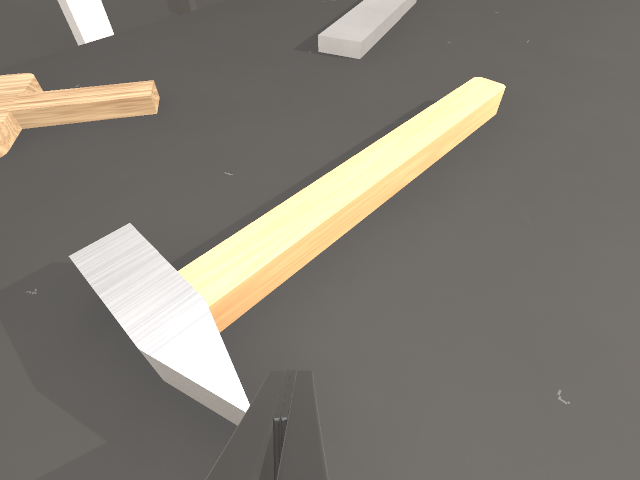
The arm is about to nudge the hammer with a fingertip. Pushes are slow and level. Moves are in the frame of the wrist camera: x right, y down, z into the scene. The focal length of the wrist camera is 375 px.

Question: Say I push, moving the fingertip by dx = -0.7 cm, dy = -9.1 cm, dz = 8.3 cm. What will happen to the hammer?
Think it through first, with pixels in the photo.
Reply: The push goes from (291, 393) to (290, 171).
In the photo, it goes mostly up.
The center of mass is at (202, 287).
The push's line passes right of the center of mass.
Pushing up, right of the center of mass, turns it counterclockwise.
Answer: It slides, and turns counterclockwise by about 30° (seen from above).
